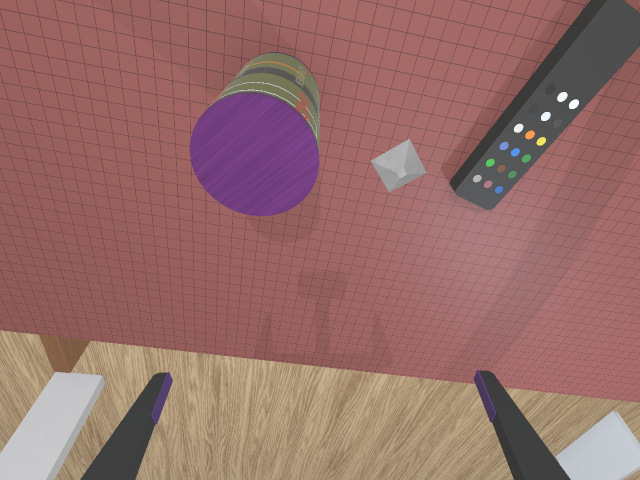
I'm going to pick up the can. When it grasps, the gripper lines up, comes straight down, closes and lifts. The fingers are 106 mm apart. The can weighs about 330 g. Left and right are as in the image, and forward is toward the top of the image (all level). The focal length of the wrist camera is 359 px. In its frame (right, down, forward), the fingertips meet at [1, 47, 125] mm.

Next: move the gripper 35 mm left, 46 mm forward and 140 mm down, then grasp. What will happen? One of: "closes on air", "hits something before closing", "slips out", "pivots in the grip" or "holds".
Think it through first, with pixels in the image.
Open fingertips: [172, 118] and [352, 116]
Their height above the table: 81 mm
Way in: clear.
The fingers overlap it by 41 mm from their tips.
Width at the pads: 63 mm
Once gripped, the pads press on it about 15° from head-on.
Weight: about 330 g
Center of mass: [268, 123], 10 mm horizontally from the middle of where it's gripped
The pads can hold that.
Answer: holds

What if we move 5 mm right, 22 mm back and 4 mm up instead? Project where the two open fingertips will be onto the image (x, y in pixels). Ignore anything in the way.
[193, 420] and [476, 418]

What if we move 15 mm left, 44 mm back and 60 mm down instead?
[200, 326] and [390, 324]
